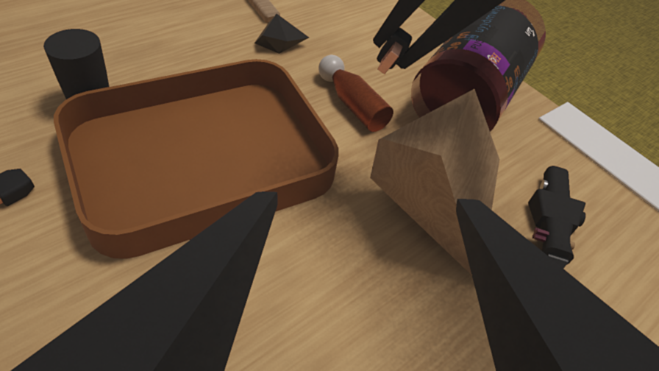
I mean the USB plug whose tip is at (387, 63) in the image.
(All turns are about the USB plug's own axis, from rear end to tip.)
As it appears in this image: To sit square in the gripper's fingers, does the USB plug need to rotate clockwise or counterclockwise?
Clockwise
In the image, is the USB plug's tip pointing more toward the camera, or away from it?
Toward
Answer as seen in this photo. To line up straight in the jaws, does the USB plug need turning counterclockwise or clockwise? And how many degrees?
6° clockwise
